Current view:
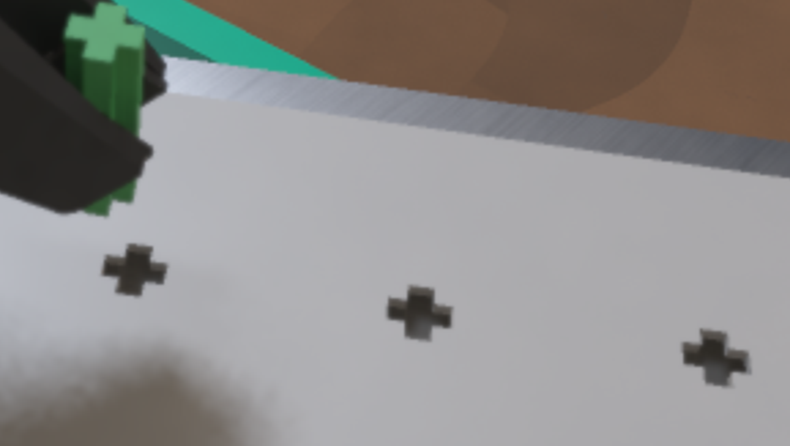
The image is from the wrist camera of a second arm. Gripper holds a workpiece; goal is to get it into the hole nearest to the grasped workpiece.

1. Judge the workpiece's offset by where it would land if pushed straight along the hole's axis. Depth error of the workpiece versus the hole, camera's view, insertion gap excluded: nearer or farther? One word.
nearer
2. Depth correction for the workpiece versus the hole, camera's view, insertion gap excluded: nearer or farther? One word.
farther
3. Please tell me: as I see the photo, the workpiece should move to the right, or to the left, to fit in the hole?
To the right
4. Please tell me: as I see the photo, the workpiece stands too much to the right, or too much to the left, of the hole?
Too much to the left
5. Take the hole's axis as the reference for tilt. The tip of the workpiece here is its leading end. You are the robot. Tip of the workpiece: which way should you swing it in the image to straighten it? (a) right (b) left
a
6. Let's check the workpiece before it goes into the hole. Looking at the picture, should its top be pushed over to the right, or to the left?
Left
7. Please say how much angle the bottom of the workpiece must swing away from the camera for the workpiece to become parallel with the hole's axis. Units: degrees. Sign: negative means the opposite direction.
-5
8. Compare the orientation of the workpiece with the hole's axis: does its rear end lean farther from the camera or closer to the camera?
Closer
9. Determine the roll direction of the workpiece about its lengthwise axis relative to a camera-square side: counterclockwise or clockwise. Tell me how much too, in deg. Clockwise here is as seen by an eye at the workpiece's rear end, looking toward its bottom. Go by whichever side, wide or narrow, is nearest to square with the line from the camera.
11° clockwise
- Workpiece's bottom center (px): [102, 188]
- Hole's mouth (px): [134, 269]
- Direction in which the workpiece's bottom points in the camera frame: [-0.08, 0.64, 0.76]
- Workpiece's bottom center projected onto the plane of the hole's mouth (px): [106, 283]
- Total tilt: 5°
